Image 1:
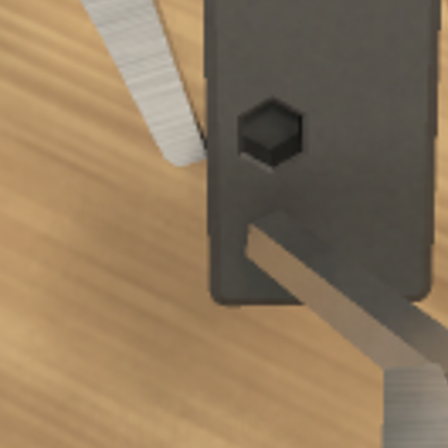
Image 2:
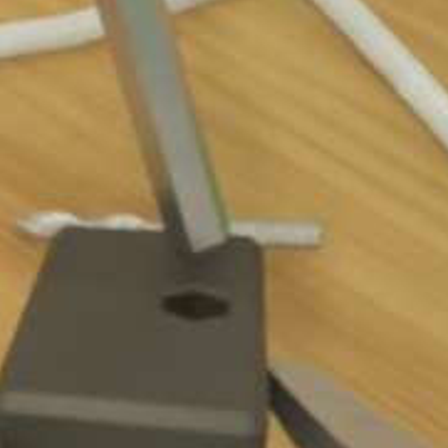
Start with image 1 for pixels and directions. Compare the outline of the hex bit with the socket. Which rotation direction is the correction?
Counterclockwise
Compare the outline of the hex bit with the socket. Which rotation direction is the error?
Clockwise
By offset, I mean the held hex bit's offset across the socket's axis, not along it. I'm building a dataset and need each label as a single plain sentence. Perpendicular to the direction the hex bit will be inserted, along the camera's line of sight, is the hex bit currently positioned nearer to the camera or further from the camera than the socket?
It is positioned further from the camera.
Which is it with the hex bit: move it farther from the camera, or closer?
Move it closer to the camera, 11.4 mm.
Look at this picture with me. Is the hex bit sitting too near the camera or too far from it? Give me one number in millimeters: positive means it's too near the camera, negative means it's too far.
-11.4 mm
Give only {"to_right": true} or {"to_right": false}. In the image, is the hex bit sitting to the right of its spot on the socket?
{"to_right": false}
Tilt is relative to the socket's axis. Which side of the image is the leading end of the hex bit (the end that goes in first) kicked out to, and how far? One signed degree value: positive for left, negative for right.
18.0°
